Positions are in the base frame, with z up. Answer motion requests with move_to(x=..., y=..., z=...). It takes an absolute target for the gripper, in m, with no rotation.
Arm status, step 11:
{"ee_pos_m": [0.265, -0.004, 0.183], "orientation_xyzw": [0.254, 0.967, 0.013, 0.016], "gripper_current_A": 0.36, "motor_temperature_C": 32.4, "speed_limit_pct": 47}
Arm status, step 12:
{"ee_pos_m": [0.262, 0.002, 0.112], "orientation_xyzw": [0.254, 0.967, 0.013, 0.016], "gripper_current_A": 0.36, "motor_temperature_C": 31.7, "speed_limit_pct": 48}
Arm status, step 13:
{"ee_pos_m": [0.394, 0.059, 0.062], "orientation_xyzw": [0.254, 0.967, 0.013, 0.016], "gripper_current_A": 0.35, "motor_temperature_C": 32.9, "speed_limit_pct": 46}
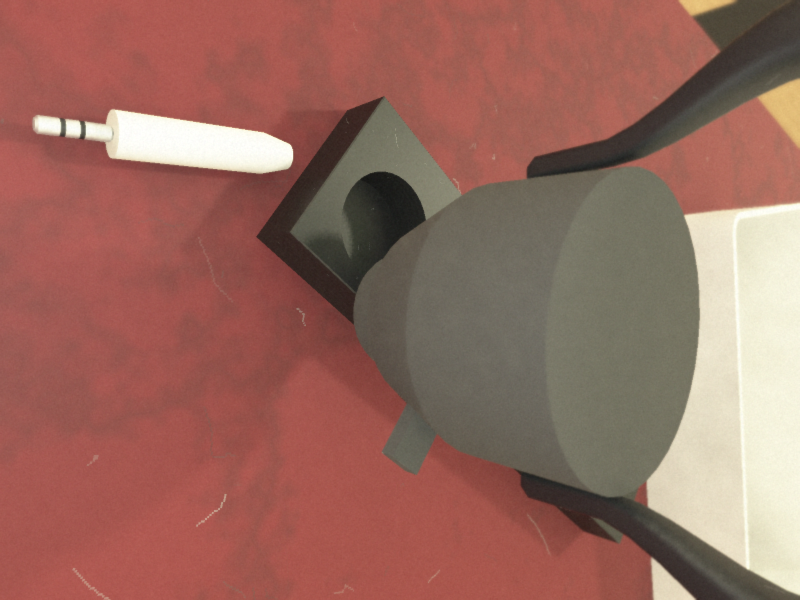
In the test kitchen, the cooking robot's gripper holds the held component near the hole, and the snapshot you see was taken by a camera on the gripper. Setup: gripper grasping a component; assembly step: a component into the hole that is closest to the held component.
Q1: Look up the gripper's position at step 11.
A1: [0.265, -0.004, 0.183]

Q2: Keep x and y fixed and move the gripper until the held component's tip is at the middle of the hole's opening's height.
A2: move_to(x=0.394, y=0.059, z=0.057)

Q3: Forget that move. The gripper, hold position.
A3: move_to(x=0.394, y=0.059, z=0.062)
